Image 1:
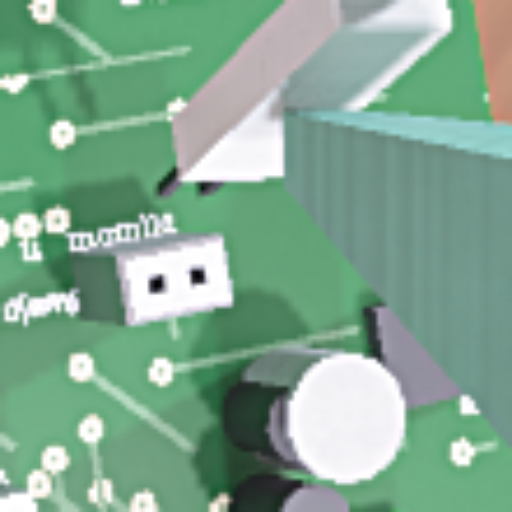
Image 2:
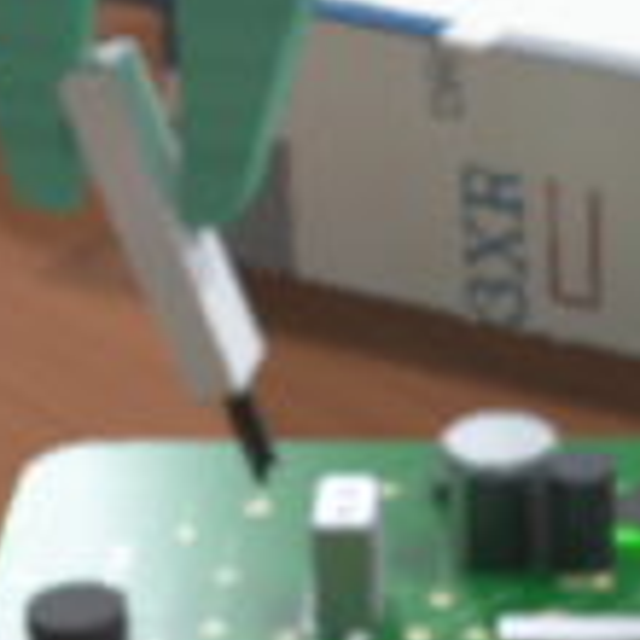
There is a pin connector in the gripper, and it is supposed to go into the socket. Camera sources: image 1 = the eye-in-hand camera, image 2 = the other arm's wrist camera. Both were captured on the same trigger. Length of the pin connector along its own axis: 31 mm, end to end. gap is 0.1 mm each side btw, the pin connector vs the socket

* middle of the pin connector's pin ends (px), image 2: [268, 474]
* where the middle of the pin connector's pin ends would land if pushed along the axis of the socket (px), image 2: [269, 498]

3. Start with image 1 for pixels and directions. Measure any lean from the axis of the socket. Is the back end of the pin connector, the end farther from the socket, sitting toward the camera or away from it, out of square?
Toward the camera

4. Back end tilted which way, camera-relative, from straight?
Toward the camera.

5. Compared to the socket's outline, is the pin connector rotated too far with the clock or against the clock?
with
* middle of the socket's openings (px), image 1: [177, 280]
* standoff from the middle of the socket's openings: 2 mm
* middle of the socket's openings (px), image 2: [345, 500]
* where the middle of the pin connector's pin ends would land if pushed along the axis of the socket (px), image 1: [171, 190]

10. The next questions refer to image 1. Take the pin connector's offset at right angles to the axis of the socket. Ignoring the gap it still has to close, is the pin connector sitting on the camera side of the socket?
Yes

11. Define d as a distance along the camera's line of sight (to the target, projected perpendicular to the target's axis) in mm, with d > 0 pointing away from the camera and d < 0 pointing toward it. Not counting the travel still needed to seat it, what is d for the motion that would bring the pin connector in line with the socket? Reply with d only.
1
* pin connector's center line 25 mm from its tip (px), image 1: [345, 35]

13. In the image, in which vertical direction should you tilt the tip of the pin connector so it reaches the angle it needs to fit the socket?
Up

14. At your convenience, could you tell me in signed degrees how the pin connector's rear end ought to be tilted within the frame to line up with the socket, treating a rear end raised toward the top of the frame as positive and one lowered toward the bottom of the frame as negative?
-18°
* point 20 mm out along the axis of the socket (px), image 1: [323, 293]
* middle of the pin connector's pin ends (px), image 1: [182, 190]
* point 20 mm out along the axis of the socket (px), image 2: [333, 224]
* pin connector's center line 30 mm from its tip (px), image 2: [98, 72]
